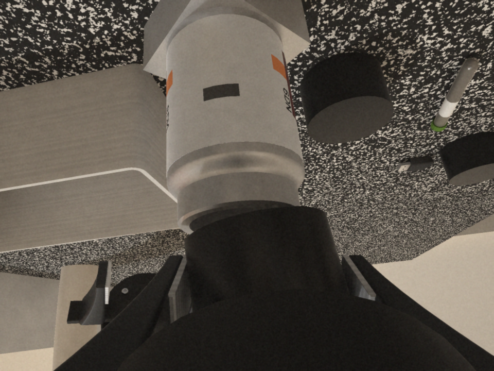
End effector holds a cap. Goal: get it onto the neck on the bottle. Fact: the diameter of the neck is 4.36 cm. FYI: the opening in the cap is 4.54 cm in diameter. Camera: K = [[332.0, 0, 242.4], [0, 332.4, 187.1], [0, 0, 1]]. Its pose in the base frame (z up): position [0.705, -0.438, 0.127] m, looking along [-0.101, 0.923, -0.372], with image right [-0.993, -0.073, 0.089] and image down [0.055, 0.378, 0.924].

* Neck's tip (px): (240, 223)
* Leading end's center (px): (255, 231)
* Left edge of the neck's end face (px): (181, 229)
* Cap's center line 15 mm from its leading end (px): (264, 275)
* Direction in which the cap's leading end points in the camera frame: [-0.18, -0.91, 0.37]
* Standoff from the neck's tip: 3 mm
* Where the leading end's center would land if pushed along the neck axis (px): (254, 222)
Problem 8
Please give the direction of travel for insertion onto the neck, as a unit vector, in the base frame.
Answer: [0.00, 0.00, -1.00]
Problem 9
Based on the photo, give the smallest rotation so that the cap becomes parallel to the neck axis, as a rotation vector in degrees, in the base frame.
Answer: [-1, 5, 0]
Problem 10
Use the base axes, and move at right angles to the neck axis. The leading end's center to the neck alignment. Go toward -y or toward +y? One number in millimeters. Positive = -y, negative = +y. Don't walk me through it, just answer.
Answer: -1
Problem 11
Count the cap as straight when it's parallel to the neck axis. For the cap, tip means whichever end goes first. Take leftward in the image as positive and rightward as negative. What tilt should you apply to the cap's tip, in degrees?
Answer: -5.4°
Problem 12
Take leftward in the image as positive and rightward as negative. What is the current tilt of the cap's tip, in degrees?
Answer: 5.4°
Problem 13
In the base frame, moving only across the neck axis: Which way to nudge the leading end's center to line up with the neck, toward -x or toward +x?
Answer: +x
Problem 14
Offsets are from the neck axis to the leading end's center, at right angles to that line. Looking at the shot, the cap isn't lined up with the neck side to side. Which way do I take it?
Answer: Left
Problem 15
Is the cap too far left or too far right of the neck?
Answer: right
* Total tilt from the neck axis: 5.4 degrees
